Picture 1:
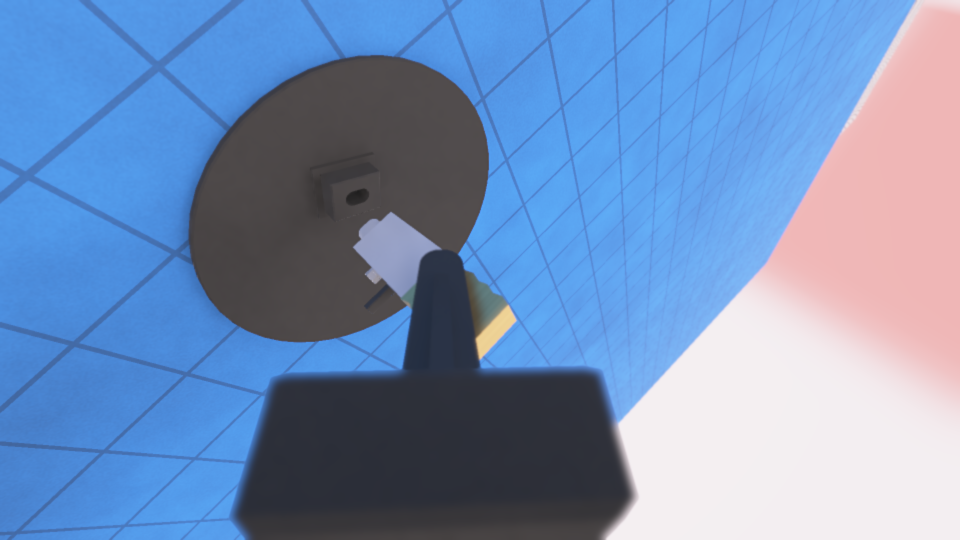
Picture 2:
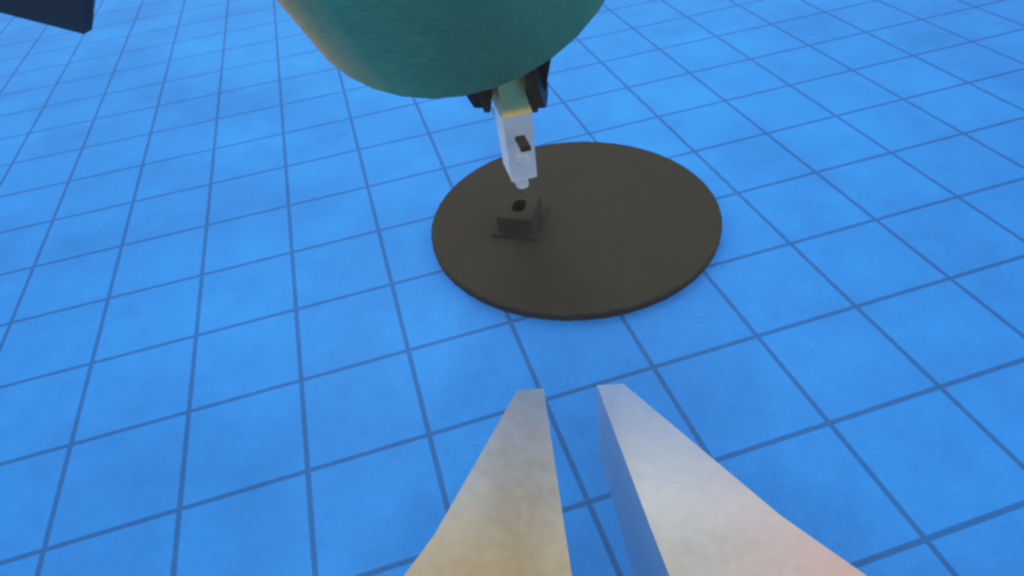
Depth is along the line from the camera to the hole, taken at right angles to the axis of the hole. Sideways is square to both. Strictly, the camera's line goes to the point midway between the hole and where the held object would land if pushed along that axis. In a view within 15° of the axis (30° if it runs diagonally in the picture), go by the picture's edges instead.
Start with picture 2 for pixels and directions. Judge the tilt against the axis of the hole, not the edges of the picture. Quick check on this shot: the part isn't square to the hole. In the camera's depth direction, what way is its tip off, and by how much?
Toward the camera, 2.8°
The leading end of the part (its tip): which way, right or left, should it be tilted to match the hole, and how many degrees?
Left, 1.6°
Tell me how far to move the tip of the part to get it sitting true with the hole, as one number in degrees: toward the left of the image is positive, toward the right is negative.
1.6°
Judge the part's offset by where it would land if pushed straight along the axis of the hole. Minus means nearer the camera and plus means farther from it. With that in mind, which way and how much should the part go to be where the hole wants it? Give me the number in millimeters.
+4 mm
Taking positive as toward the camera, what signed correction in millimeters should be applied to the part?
-4 mm
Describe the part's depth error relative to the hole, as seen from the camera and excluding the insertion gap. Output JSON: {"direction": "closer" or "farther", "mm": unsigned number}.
{"direction": "closer", "mm": 4}
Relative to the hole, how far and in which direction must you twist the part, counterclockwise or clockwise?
Twist it 28.7° clockwise.
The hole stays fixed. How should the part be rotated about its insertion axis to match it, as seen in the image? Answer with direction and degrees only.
clockwise 28.7 degrees
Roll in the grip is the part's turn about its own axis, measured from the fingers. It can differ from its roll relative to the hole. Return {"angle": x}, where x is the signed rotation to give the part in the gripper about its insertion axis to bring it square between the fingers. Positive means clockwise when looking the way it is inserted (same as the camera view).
{"angle": 23.9}
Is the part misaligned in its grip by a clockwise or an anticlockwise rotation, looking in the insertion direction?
Anticlockwise
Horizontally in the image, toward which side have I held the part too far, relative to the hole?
The right.
